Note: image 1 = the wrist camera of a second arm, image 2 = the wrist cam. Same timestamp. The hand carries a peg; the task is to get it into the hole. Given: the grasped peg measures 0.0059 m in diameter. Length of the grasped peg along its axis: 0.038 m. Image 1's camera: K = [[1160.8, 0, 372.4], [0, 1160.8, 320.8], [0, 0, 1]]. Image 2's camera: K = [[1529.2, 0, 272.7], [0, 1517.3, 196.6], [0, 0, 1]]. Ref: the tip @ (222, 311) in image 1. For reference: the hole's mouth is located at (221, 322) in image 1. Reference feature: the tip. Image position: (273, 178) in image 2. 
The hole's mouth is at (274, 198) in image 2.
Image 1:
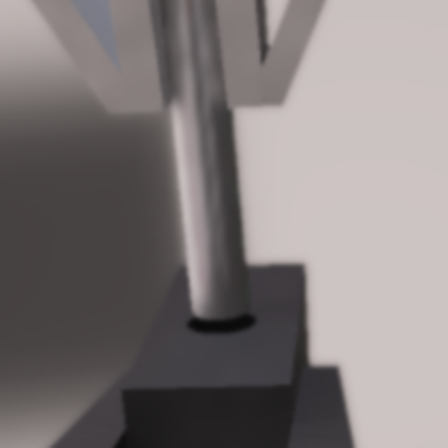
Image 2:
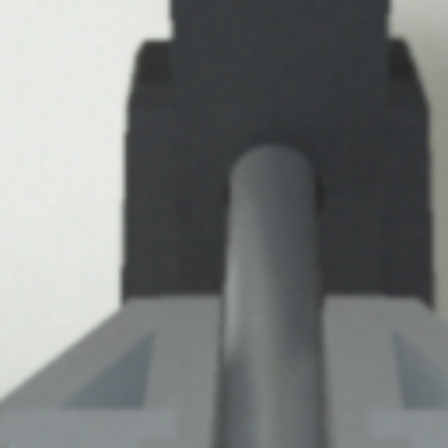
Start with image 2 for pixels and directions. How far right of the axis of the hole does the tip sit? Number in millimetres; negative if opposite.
0
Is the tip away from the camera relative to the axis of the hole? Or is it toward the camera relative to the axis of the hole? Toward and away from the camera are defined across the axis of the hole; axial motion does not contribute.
toward
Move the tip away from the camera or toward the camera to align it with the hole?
away
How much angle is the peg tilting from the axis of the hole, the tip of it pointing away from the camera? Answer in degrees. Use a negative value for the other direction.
-2
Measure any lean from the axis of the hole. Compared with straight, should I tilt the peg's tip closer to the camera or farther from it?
Farther from the camera.
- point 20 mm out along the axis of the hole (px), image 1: (208, 123)
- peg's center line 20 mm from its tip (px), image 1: (203, 117)
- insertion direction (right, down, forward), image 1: [0.02, 0.94, 0.34]
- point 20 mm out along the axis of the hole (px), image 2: (282, 364)
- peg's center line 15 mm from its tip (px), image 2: (273, 303)
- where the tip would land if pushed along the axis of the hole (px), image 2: (273, 175)
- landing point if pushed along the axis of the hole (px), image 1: (222, 315)
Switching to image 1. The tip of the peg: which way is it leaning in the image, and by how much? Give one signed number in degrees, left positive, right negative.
-2°
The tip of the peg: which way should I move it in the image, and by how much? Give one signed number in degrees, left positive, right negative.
2°
